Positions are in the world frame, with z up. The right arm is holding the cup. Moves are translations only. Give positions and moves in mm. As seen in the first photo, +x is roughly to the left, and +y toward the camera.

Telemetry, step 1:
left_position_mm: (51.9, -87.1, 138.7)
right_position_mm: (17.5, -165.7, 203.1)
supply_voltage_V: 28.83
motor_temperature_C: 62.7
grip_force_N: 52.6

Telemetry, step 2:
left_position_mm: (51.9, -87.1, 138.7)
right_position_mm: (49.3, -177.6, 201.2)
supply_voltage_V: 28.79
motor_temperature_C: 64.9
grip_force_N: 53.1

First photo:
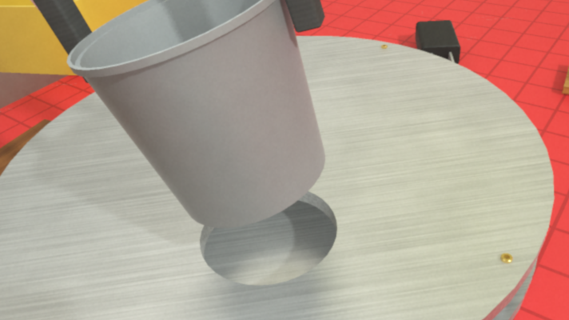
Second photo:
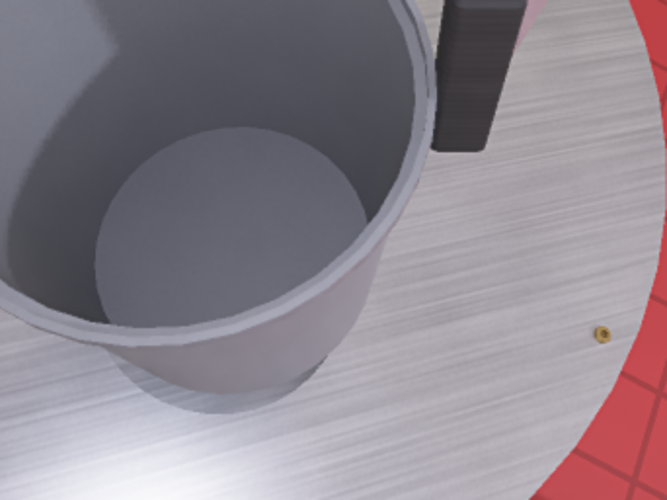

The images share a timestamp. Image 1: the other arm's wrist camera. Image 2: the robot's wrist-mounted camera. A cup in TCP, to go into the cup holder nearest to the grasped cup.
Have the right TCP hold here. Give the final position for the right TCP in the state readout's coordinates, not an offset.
(49.3, -177.6, 201.2)
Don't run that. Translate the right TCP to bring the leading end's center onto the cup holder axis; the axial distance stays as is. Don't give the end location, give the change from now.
(-1.0, -2.4, 0.0)
